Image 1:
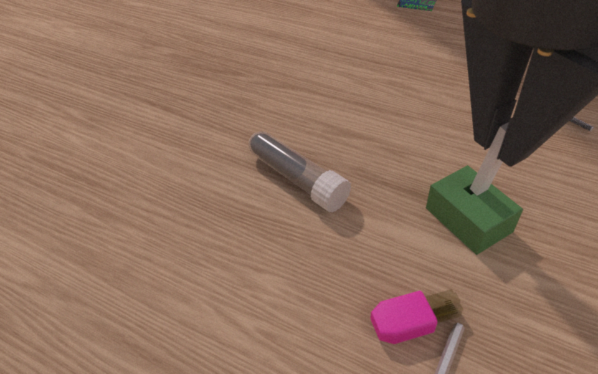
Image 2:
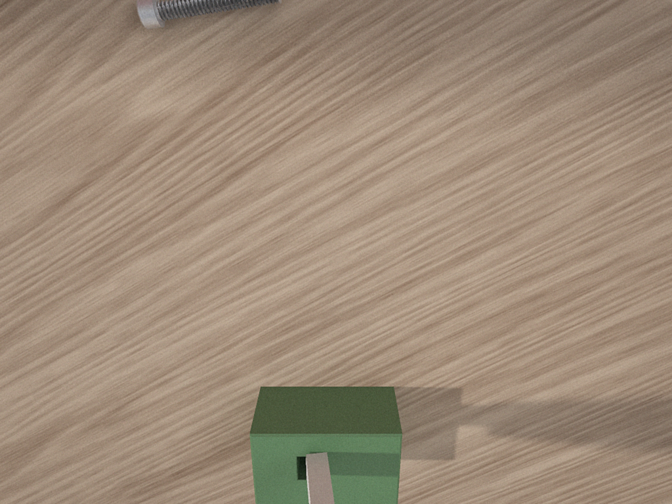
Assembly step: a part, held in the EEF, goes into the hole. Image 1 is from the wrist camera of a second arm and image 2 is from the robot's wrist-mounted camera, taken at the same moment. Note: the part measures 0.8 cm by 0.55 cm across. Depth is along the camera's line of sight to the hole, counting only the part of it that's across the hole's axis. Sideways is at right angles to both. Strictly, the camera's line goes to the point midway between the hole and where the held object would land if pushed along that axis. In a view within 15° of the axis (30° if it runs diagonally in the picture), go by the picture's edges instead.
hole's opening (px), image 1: (472, 188)
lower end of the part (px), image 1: (478, 189)
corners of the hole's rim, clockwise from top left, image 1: (463, 188), (474, 182), (482, 188), (471, 195)
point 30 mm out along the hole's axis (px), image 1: (485, 147)
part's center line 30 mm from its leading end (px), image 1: (497, 152)
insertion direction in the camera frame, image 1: [0.05, 0.68, 0.73]
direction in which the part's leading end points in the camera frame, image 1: [-0.02, 0.60, 0.80]
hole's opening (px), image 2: (308, 468)
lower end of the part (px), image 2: (316, 464)
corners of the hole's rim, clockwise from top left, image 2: (296, 457), (318, 457), (319, 480), (297, 480)
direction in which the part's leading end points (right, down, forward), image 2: [-0.13, -0.37, 0.92]
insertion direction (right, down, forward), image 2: [0.00, -0.37, 0.93]
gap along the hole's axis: 1 mm
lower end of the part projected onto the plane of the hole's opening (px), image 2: (316, 463)
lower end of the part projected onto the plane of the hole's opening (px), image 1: (478, 189)
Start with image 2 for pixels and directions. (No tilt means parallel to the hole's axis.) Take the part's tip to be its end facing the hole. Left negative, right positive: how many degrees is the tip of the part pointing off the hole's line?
-7°
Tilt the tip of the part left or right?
Right
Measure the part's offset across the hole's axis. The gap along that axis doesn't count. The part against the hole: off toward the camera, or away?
toward the camera
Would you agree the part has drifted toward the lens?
Yes
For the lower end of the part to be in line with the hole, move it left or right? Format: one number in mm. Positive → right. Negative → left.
-2
